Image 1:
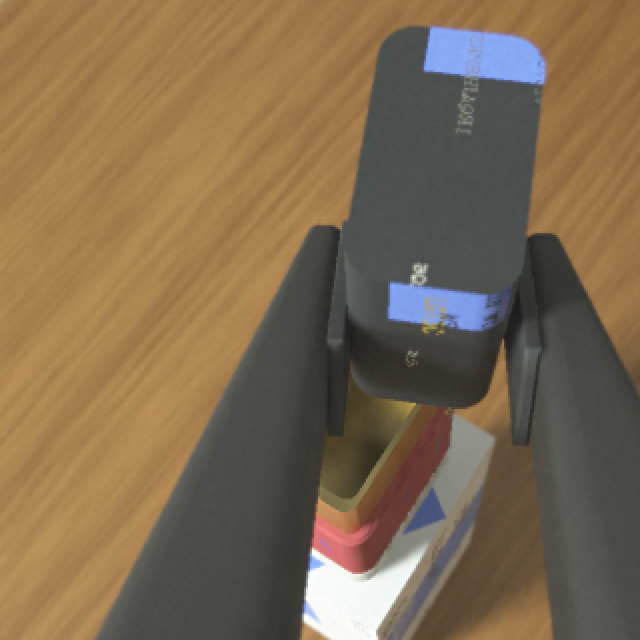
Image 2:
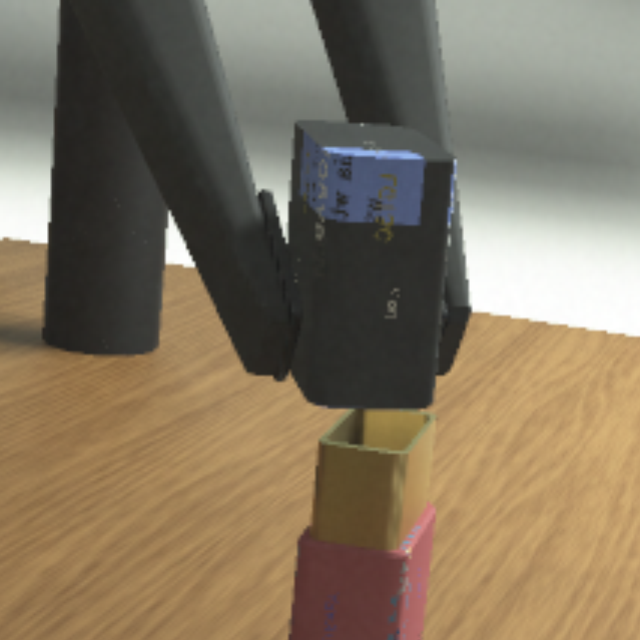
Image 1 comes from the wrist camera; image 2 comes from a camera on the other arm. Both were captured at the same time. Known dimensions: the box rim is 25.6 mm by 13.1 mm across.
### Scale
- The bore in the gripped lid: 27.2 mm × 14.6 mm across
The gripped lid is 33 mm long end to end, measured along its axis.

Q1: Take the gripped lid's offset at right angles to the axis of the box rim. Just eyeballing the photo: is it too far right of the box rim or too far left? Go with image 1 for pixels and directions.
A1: It's too far right.

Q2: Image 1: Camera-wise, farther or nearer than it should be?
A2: Farther

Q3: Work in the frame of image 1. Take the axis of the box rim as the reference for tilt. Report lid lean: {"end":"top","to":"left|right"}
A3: {"end":"top","to":"right"}

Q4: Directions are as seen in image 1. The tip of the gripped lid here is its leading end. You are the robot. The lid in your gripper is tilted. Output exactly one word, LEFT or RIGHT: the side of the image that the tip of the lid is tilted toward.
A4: LEFT

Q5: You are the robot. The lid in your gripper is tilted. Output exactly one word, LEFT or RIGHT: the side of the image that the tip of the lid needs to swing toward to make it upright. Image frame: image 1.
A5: RIGHT

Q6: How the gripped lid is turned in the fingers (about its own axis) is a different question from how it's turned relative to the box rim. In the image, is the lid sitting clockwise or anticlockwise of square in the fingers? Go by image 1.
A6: clockwise

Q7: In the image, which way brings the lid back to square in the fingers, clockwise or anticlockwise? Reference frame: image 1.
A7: anticlockwise

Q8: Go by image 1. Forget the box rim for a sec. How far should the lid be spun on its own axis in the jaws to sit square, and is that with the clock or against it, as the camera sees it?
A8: 6 degrees against the clock

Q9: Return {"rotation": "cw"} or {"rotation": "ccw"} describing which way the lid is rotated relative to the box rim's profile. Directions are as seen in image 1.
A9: {"rotation": "ccw"}

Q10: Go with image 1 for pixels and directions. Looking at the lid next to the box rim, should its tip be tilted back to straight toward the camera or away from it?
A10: Its tip should be tilted back away from the camera.

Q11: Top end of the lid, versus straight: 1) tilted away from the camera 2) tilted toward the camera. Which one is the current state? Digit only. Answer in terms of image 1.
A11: 1
